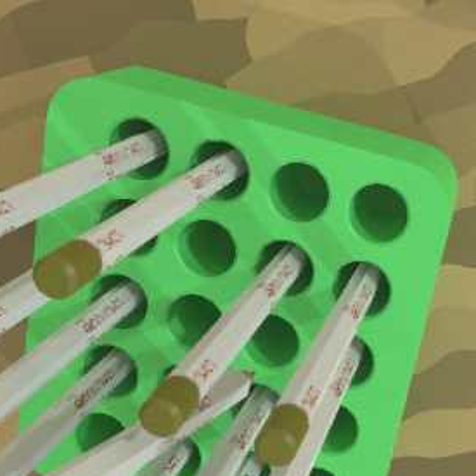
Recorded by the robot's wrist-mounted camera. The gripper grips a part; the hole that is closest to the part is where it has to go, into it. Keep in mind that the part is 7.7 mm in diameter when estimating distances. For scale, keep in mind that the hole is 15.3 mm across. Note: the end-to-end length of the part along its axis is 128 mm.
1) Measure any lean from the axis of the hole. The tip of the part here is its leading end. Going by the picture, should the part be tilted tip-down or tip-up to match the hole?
tip-up
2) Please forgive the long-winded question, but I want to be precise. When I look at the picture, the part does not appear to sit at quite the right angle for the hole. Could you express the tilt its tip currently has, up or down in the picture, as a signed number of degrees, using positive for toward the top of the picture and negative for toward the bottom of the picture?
-9°
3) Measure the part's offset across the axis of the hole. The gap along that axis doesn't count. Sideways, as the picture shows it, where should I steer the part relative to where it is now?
Further left
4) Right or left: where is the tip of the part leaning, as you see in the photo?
right
